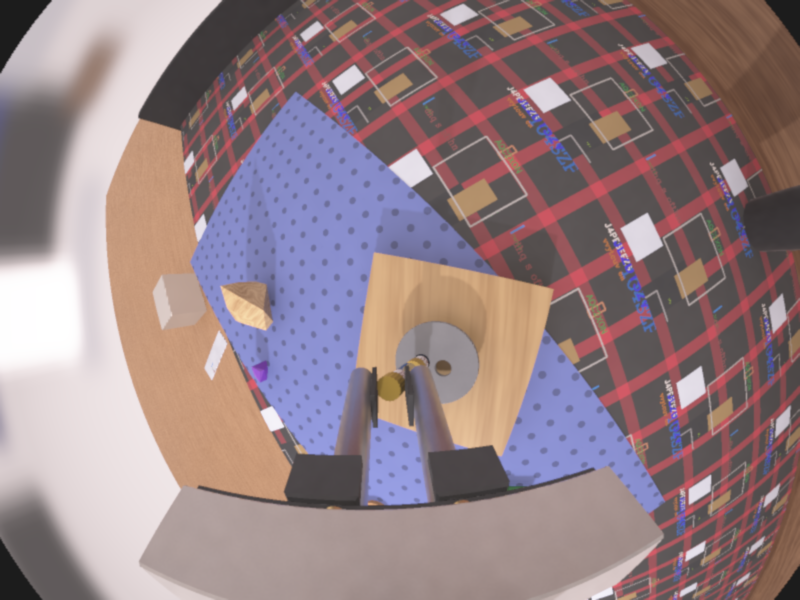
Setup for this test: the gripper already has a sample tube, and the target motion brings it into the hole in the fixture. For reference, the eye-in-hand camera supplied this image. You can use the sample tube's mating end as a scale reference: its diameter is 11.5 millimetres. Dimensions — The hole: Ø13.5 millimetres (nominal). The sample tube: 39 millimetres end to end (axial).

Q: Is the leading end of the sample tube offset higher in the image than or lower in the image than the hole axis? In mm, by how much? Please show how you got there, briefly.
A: Tip at (409, 370), hole at (443, 368)
Gap along the axis ≈ 39.5 mm
Pushed straight in, it lands at (426, 355)
Its miss has a component of 11.2 px toward the top of the picture
Scale that way ≈ 1.24 px/mm
Offset = 11.2 / 1.24 = 9.0 mm
=> 9.0 mm higher
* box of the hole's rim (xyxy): [434, 360, 451, 376]
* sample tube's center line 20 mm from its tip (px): (399, 379)
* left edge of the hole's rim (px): (434, 367)
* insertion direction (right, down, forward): [0.33, -0.09, 0.94]
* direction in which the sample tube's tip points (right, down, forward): [0.30, -0.04, 0.95]
